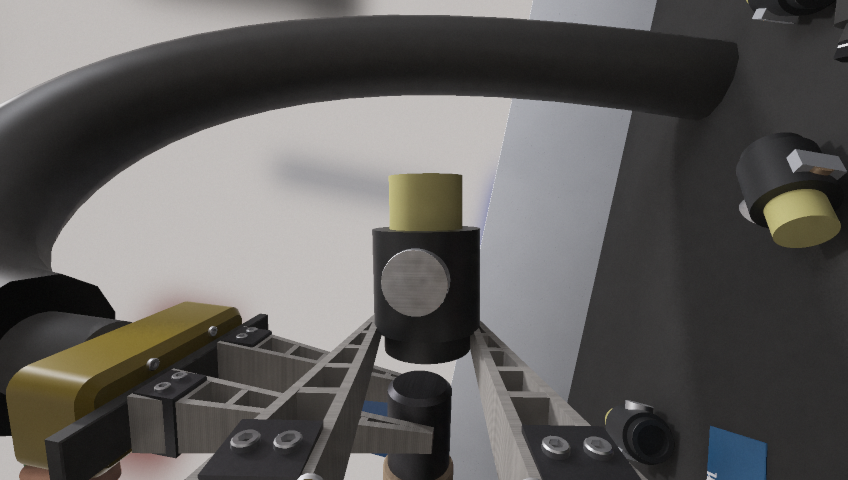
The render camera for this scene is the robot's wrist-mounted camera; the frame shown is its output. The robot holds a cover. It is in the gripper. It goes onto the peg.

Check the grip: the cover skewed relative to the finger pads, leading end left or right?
Right
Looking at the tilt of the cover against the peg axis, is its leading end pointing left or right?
Right
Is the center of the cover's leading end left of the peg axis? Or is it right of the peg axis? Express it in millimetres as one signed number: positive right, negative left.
3
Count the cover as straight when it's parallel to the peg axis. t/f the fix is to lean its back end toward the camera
true
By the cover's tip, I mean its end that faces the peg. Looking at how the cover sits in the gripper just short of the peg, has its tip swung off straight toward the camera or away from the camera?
Its tip has swung 4.2° toward the camera.
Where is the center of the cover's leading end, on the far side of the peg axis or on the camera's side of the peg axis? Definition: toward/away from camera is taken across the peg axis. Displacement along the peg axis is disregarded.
Far side
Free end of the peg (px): (420, 383)
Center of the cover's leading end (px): (427, 347)
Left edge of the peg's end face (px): (392, 383)
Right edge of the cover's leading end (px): (469, 346)
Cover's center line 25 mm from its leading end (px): (426, 288)
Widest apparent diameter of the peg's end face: 54 px
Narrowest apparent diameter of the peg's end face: 29 px
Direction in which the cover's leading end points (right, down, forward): [0.01, 0.99, 0.11]
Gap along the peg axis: 12 mm
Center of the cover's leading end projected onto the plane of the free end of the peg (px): (426, 372)
